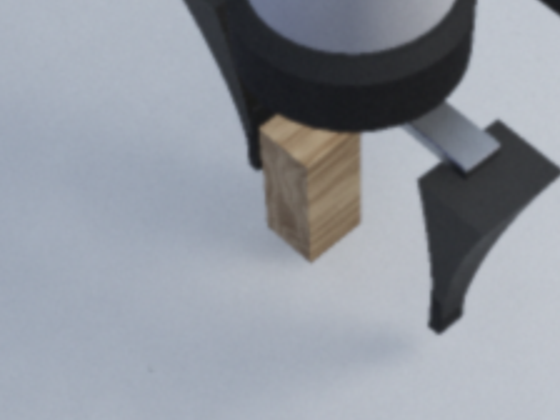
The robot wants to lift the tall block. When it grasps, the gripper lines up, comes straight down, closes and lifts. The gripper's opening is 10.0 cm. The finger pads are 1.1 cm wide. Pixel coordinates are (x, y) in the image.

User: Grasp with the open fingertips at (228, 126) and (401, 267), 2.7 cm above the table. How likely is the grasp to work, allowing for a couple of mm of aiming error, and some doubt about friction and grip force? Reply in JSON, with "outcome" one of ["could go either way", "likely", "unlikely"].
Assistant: {"outcome": "likely"}
